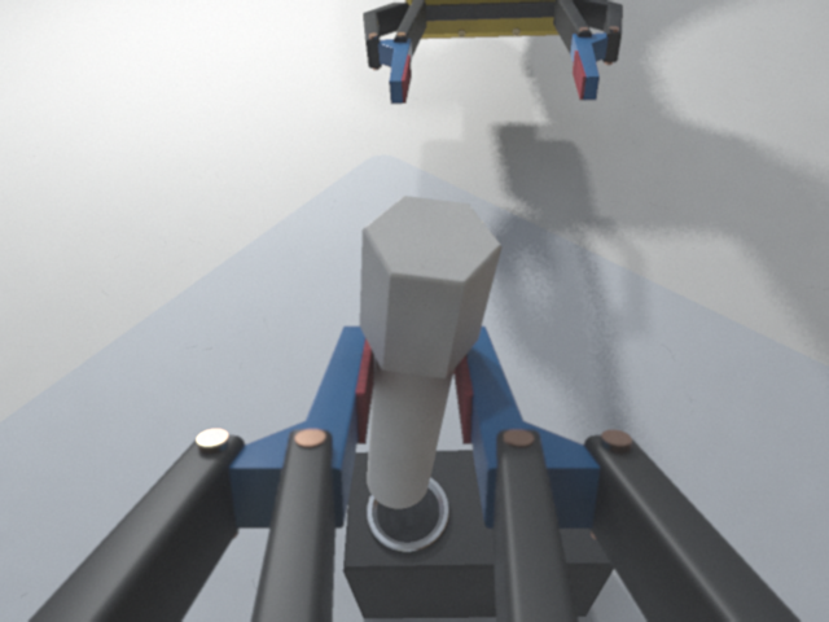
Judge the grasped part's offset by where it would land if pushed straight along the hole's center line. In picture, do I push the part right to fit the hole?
Yes
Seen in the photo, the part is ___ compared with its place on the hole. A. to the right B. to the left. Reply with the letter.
B
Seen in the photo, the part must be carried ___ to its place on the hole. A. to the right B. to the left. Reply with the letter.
A
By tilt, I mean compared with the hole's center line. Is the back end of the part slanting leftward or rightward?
It slants rightward.
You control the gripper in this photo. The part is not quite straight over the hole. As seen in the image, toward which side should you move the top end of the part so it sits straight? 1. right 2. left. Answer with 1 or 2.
2
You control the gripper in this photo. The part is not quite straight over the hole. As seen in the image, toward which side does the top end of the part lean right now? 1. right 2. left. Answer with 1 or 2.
1
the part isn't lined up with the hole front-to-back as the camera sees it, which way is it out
forward, toward the camera
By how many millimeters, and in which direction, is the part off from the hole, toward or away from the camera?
5 mm toward the camera
